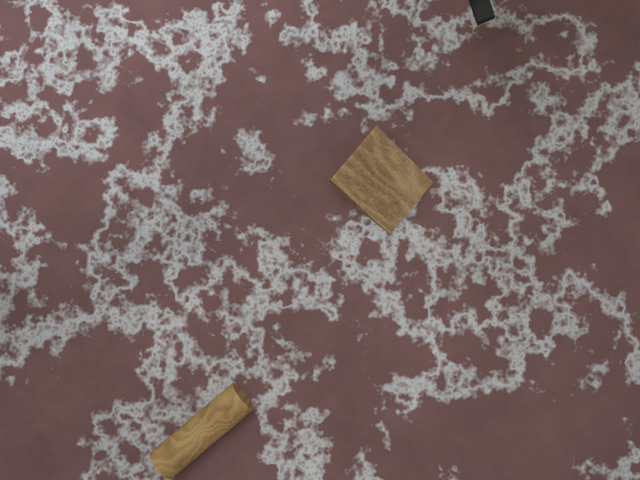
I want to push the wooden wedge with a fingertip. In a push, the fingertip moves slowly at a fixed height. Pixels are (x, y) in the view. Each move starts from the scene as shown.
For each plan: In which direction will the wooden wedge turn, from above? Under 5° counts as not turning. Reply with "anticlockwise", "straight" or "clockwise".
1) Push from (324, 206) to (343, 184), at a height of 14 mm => clockwise
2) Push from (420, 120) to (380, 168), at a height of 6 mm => straight
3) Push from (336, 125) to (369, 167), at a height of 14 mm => straight
